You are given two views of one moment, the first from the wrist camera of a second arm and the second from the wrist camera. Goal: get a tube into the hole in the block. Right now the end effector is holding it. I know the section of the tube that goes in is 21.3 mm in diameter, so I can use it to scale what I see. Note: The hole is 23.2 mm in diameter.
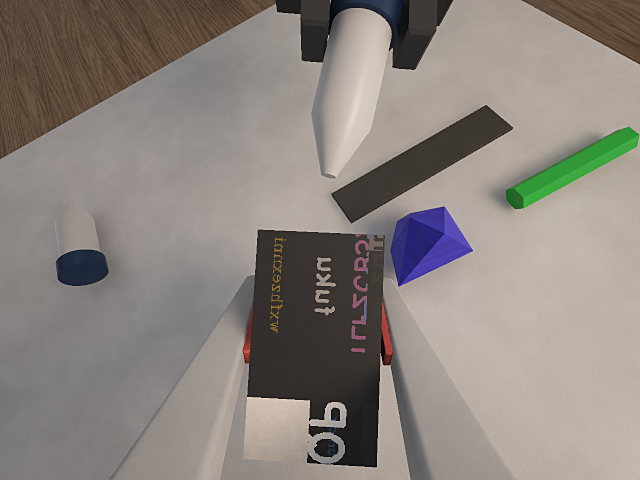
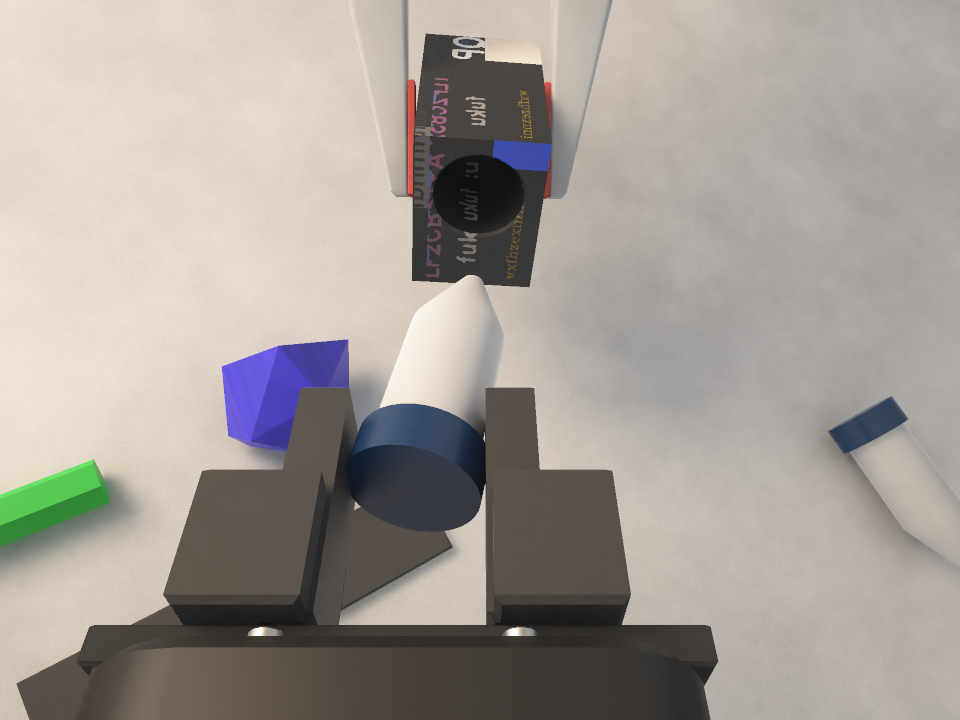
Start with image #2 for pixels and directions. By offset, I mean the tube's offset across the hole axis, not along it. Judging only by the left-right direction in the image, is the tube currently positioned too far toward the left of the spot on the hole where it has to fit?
Yes

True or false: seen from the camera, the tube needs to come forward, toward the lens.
True

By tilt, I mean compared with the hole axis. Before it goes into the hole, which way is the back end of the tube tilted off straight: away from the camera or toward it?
The back end is tilted 2° toward the camera.

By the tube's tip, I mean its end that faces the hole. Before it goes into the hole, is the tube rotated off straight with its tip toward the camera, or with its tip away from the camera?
It's rotated with its tip away from the camera.

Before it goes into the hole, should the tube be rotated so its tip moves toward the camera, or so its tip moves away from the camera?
It should be rotated so its tip moves toward the camera.

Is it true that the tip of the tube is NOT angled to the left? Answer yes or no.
yes

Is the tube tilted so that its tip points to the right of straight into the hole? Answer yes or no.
yes

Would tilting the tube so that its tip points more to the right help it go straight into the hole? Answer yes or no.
no
